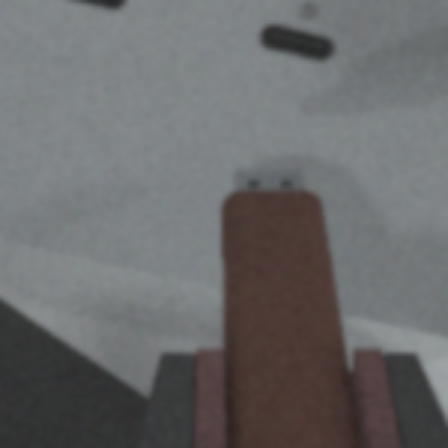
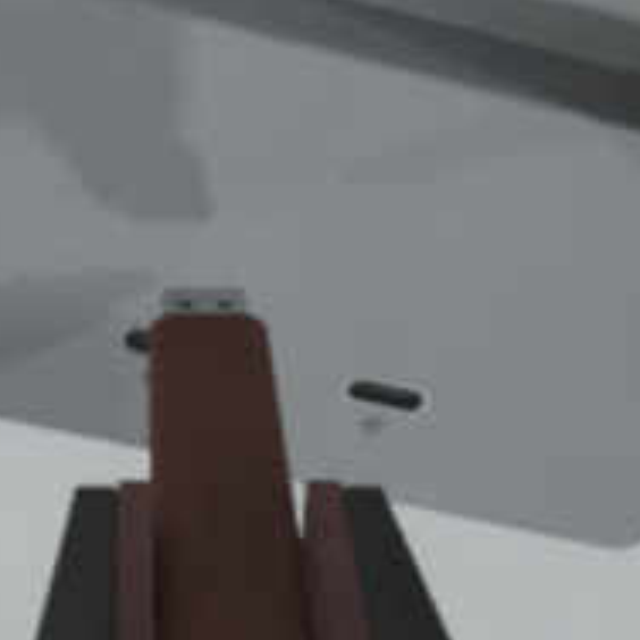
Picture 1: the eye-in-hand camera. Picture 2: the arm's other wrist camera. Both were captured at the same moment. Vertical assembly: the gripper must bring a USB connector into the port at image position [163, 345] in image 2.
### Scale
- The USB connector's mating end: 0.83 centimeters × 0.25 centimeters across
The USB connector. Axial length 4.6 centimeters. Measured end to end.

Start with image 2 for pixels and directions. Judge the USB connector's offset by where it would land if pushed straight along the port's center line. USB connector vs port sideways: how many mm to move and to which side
4.4 mm, left
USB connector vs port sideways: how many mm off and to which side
4.4 mm, right
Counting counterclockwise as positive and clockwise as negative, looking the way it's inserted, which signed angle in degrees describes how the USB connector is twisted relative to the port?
15°
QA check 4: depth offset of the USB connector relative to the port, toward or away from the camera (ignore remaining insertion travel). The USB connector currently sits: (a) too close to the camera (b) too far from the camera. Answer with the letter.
a
